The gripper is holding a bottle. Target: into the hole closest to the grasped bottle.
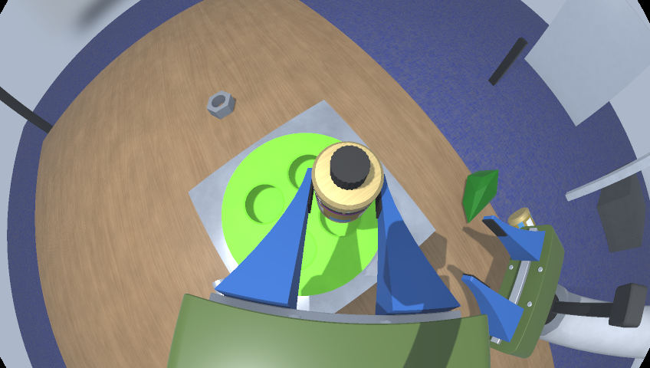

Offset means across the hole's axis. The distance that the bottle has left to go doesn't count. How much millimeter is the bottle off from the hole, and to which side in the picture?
3 mm to the left

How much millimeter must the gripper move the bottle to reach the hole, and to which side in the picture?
3 mm to the right
